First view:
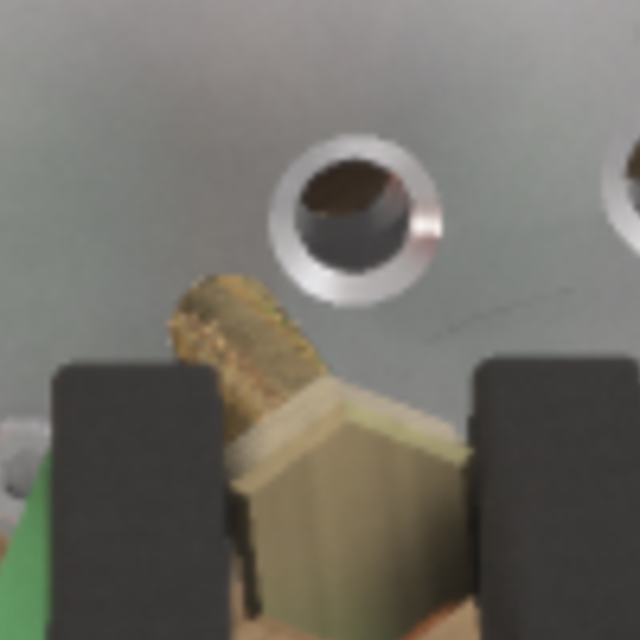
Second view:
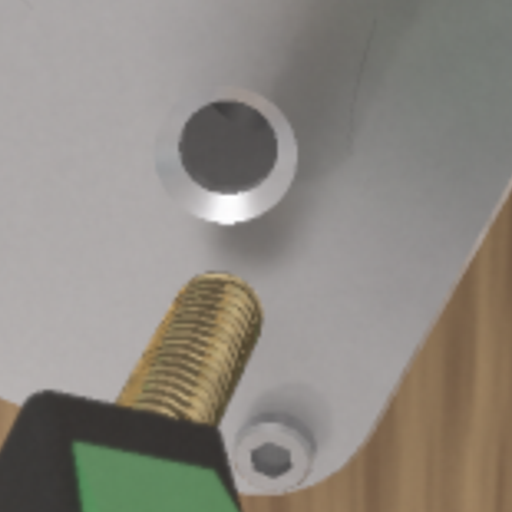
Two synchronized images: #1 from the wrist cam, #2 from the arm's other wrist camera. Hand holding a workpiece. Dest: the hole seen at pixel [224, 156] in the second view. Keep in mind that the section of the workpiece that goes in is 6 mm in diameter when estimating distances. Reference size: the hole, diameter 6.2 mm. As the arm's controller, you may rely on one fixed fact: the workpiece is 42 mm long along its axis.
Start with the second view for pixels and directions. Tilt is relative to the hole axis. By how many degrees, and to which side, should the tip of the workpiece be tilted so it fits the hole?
2° to the left
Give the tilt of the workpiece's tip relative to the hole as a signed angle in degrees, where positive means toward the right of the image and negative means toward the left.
+2°
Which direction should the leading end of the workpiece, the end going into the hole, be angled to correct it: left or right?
left
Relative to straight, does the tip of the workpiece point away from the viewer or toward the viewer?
away
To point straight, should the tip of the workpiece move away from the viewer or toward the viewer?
toward
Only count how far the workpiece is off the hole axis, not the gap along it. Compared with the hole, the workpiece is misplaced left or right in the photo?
Right
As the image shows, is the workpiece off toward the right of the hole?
Yes
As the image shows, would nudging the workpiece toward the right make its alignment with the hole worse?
Yes
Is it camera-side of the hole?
No.
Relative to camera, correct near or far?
Near
